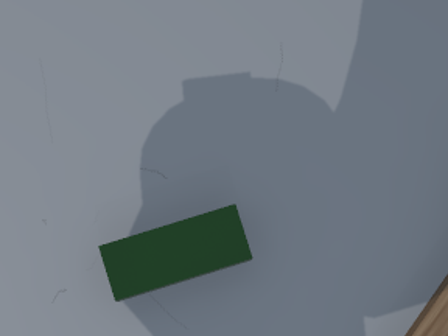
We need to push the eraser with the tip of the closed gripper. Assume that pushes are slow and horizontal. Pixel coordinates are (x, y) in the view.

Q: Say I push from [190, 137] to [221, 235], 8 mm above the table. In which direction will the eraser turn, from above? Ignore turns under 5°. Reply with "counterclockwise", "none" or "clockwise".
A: clockwise

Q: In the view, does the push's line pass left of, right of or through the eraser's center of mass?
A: Right of it

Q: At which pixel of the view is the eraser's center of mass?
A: [175, 253]

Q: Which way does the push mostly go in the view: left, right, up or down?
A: down
